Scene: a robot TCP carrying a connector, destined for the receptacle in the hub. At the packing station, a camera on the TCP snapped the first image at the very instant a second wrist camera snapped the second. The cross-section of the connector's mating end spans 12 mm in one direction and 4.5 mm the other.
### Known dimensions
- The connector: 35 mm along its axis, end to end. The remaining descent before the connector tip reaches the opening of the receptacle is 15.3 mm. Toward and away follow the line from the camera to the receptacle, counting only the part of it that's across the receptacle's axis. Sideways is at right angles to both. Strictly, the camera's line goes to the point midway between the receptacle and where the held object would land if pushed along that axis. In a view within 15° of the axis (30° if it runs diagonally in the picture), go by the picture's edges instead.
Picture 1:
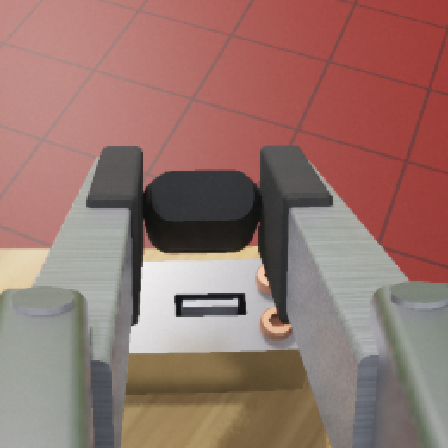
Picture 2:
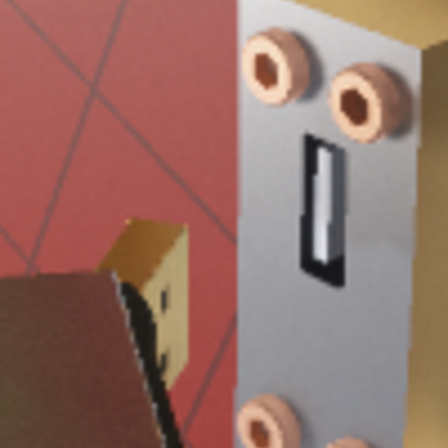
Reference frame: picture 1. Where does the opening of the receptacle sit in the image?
[210, 304]

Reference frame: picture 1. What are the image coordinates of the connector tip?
[199, 240]

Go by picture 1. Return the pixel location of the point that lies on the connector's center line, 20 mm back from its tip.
[201, 217]

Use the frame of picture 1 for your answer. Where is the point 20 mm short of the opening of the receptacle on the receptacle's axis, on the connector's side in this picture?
[214, 232]

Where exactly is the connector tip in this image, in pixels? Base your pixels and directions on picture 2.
[160, 289]

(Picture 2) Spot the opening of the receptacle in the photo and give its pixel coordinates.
[323, 211]

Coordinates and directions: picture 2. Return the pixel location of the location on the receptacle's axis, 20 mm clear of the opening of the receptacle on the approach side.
[133, 295]

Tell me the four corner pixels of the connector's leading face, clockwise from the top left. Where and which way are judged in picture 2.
[131, 215], [188, 224], [188, 361], [133, 352]

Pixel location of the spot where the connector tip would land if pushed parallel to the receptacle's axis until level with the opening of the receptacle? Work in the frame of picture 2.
[302, 226]

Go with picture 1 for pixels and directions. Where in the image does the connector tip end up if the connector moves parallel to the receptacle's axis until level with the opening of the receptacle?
[197, 294]

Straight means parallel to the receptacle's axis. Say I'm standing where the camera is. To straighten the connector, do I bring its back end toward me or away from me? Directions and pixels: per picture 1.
Away

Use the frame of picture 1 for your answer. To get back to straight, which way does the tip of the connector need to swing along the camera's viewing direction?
Toward the camera

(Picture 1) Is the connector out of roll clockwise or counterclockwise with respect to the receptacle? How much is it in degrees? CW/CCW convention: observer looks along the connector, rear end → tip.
1° clockwise

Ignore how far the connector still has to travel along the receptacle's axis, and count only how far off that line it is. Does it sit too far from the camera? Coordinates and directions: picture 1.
Yes.

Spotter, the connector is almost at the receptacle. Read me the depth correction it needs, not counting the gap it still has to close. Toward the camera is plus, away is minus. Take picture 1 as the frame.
+2.1 mm
